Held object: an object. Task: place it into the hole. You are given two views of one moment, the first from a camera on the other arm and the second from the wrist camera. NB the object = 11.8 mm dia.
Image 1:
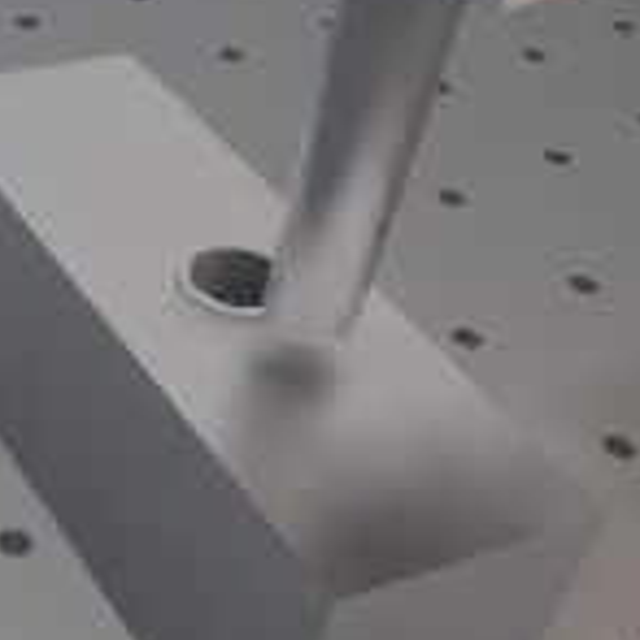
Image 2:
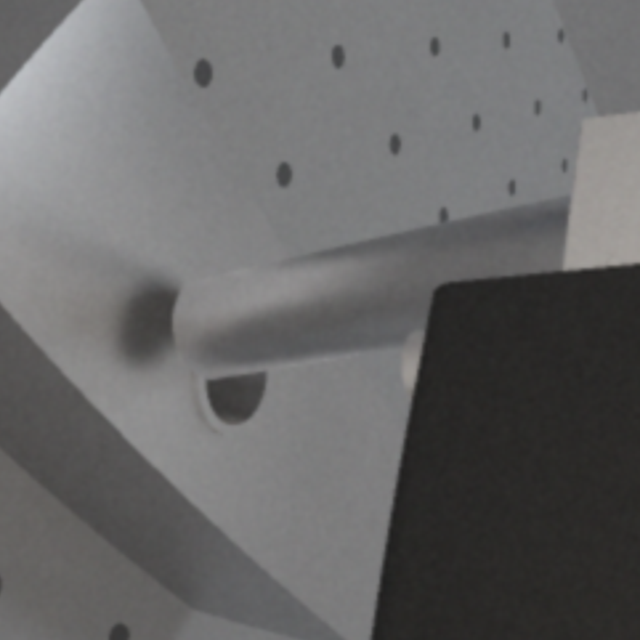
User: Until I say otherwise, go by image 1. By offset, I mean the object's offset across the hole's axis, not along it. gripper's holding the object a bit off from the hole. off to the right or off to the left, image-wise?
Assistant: to the right
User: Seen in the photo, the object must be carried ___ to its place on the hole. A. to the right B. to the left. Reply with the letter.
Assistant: B
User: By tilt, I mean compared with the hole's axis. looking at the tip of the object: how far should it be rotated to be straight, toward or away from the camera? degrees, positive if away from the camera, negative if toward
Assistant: -12.9°
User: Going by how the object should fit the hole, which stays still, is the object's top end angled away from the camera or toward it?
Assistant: The top end is angled 12.9 degrees toward the camera.
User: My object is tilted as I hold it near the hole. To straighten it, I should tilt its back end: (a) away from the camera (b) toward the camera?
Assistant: a
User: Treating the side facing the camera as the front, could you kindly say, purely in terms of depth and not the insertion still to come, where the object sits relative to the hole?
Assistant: In front of it
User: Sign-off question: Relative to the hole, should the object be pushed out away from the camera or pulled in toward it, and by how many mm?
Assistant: Out away from the camera, 8 mm
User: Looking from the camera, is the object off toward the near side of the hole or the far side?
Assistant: Near side
